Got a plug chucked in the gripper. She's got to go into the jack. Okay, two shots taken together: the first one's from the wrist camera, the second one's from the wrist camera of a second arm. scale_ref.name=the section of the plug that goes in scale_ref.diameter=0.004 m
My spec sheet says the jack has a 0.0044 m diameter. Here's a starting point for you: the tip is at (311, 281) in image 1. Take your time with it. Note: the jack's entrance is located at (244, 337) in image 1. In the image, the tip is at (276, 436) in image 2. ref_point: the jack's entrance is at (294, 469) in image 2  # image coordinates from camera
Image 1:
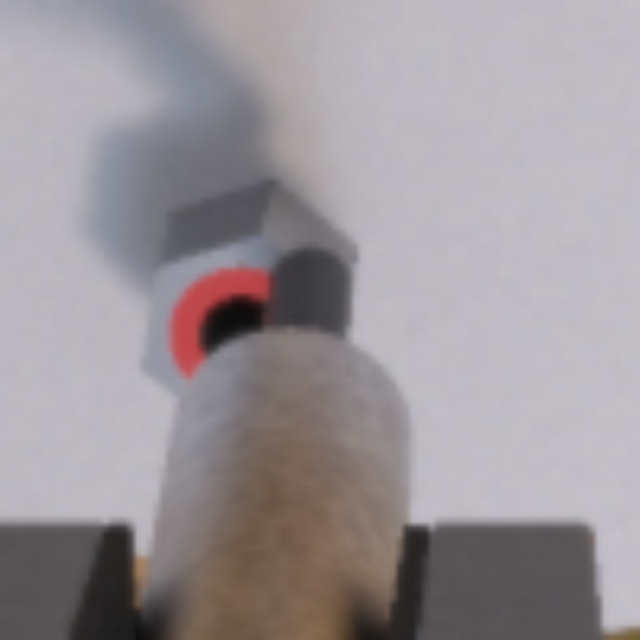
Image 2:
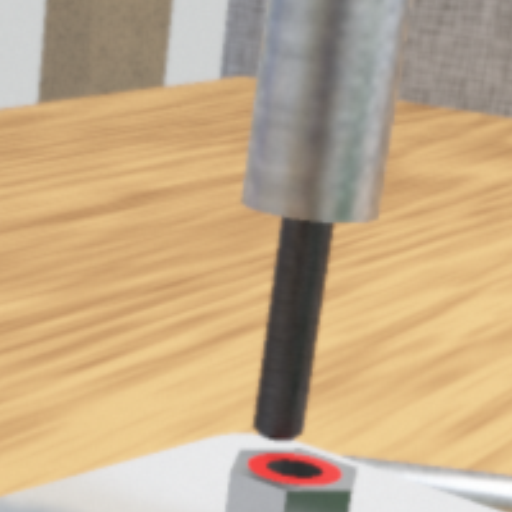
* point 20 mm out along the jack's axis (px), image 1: (205, 517)
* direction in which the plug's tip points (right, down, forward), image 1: [-0.04, -0.48, 0.87]
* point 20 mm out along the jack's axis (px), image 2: (330, 210)
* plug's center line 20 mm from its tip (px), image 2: (313, 182)
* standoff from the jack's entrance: 1 mm
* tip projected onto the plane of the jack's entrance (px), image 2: (275, 448)
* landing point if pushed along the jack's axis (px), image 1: (313, 273)
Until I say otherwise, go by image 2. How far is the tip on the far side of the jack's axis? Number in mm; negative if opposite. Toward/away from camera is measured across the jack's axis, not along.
4
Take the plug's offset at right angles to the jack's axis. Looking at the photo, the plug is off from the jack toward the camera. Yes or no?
No
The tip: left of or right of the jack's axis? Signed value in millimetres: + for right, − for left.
-2
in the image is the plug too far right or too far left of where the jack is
too far left
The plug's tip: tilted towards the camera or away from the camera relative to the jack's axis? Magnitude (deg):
1° towards
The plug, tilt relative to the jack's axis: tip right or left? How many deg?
1° left
